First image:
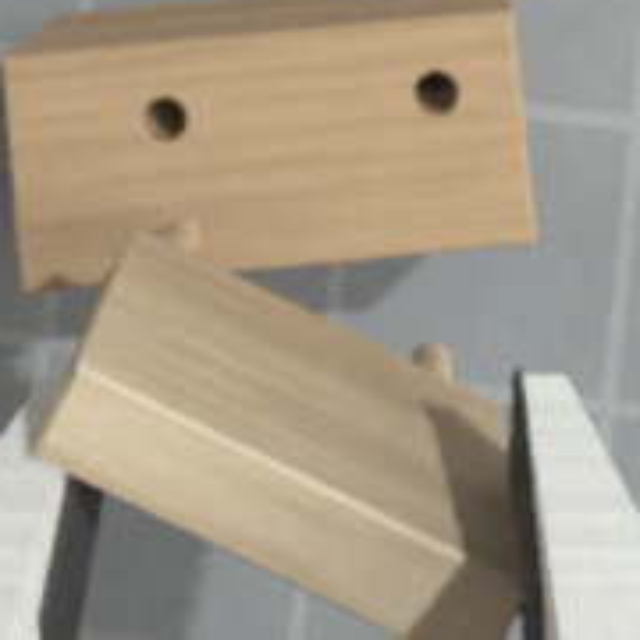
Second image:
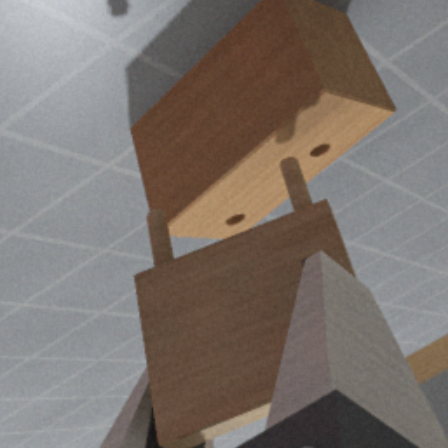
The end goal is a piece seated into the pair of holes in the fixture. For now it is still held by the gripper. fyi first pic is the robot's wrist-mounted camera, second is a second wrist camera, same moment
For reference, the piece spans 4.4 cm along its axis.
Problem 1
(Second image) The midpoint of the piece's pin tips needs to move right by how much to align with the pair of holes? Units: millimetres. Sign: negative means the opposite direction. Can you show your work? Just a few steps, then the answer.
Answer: Leading end at (221, 186), pair of holes at (277, 186)
Gap along the axis ≈ 2.8 mm
Pushed straight in, it lands at (218, 175)
Its miss has a component of 52.0 px left
Scale that way ≈ 4.4 px/mm
Offset = 52.0 / 4.4 = 11.8 mm
Answer: 11.8
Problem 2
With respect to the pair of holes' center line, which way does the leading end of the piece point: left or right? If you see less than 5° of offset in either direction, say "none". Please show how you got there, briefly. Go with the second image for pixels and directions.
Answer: Leading end at (221, 186)
30 mm back along its center line: (257, 325)
If it were straight, that would be at (265, 325)
The difference has a component of 7.7 px left
At about 5.35 px/mm, that's 7.7 / 5.35 = 1.4 mm
Its tail end leans asin(1.4 / 30) = 3° that way, so its leading end points right
Answer: none
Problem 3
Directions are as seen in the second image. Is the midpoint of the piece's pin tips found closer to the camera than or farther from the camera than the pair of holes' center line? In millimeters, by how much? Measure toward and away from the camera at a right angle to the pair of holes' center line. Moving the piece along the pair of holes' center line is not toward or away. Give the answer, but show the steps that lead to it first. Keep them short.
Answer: The second image: leading end at (221, 186), pair of holes at (277, 186)
The first image: leading end at (306, 296), pair of holes at (299, 107)
Let g be the gap along the axis, d the offset away from the second image's camera, and s the offset to the right in the second image
s ≈ -11.8 mm
In the second image it looks -4.3 mm out along the axis: 0.91 g + 0.41 d + 0.01 s = -4.3
In the first image it looks 19.3 mm out along the axis: 0.23 g - 0.93 d - 0.3 s = 19.3
Solving: g = 2.7 mm, d = -16.3 mm
Answer: closer, 16.3 mm
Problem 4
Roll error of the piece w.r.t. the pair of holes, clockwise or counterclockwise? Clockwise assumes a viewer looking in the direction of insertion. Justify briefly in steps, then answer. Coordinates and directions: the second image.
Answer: Across its leading end, its midline runs from (146, 216) to (296, 157)
Matched to the pair of holes, that would run from (173, 227) to (274, 141)
So it's rolled about 33° clockwise
Answer: clockwise
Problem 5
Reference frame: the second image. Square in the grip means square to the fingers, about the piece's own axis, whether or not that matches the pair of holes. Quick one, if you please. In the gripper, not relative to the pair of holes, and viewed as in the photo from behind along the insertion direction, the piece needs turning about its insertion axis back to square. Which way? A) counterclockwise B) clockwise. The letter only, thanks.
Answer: A
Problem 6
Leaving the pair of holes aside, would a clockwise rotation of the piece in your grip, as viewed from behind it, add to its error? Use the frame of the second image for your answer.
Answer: Yes
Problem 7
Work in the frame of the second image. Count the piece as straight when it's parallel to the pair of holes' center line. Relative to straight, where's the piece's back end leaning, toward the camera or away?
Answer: It's leaning toward the camera.
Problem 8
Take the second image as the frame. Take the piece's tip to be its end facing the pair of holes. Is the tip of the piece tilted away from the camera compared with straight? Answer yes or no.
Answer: yes
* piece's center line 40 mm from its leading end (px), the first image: (284, 496)
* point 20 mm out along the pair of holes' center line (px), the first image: (287, 152)
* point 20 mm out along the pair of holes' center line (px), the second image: (306, 265)
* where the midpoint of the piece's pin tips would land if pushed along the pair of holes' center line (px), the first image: (307, 287)
